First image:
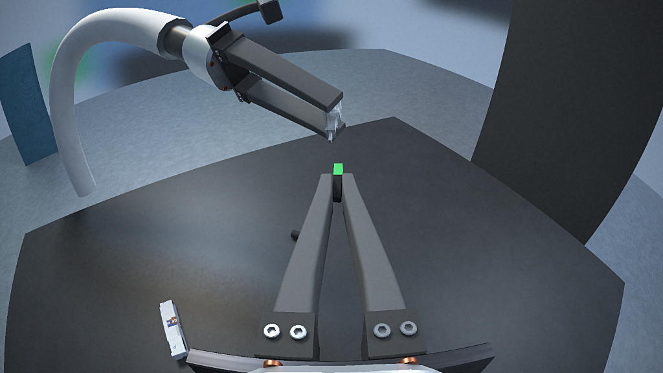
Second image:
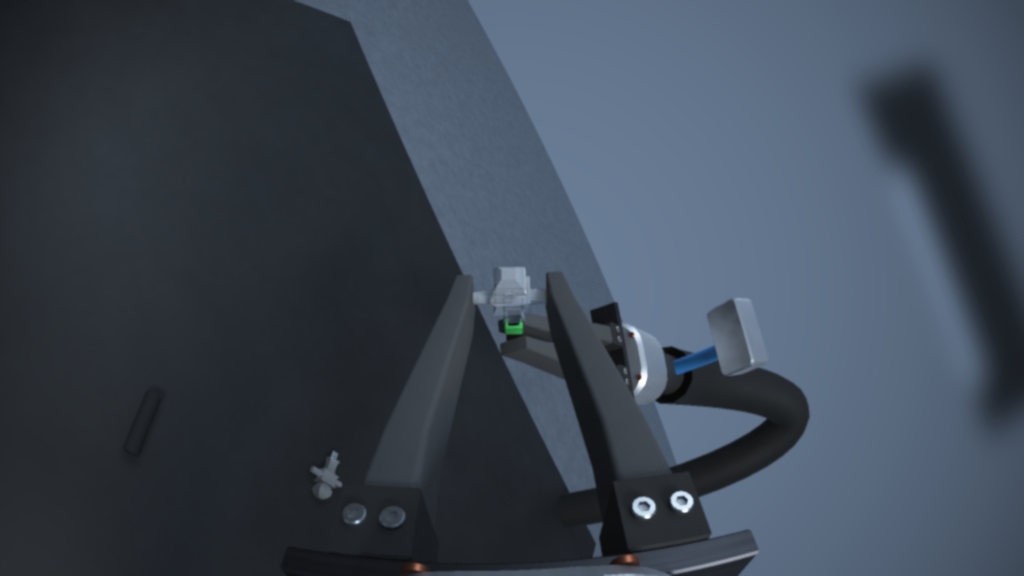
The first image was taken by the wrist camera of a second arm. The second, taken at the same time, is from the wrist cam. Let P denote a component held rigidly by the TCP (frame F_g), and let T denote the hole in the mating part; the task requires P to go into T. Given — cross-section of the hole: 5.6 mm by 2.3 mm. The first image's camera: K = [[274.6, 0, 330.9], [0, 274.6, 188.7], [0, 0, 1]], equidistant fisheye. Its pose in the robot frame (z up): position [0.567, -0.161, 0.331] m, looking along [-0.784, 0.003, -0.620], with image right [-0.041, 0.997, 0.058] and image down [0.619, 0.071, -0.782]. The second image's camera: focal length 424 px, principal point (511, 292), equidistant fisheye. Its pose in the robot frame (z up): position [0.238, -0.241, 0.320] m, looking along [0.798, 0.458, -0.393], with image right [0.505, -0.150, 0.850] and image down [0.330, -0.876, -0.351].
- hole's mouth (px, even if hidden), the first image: (338, 166)
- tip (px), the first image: (330, 142)
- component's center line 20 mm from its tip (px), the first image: (332, 119)
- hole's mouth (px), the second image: (513, 323)
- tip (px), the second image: (514, 321)
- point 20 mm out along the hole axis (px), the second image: (513, 306)
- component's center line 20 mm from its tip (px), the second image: (512, 302)
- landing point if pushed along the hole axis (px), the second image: (515, 336)
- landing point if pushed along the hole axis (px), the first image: (328, 166)
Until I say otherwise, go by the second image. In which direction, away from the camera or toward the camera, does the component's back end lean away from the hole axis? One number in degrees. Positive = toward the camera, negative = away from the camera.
0
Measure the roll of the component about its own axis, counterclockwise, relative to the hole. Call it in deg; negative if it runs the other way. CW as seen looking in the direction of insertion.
-1
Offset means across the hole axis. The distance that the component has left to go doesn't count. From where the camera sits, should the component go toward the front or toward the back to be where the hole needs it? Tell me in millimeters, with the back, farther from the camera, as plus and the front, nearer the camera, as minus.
+7.0 mm
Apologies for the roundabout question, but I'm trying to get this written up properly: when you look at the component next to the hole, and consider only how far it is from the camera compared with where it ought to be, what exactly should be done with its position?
Move it farther from the camera
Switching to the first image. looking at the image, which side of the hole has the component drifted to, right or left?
left
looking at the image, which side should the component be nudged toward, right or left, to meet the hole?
right
